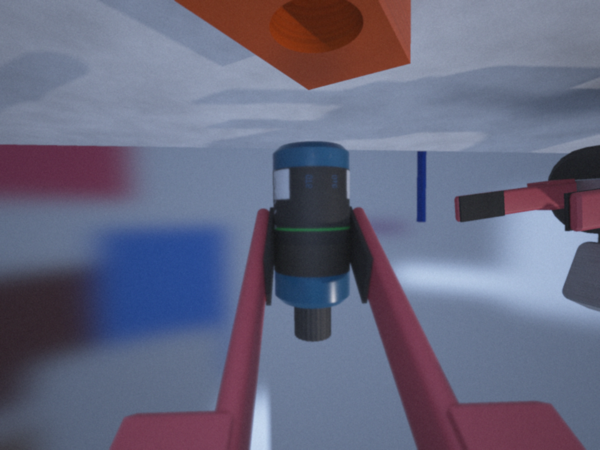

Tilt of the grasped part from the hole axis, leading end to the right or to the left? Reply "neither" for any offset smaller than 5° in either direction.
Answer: neither
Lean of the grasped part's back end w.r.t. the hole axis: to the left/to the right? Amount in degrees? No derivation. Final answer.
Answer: 0°
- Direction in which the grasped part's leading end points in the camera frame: [-0.01, -1.00, -0.05]
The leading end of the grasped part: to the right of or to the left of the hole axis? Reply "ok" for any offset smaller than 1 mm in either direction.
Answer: Left
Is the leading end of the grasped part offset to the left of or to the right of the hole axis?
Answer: Left
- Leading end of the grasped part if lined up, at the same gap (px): (317, 148)
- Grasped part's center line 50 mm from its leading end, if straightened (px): (312, 301)
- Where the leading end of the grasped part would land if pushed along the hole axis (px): (309, 29)
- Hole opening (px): (315, 28)
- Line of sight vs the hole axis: 59°
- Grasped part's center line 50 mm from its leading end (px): (312, 301)
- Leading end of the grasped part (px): (310, 148)
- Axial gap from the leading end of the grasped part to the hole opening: 37.3 mm
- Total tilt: 0°
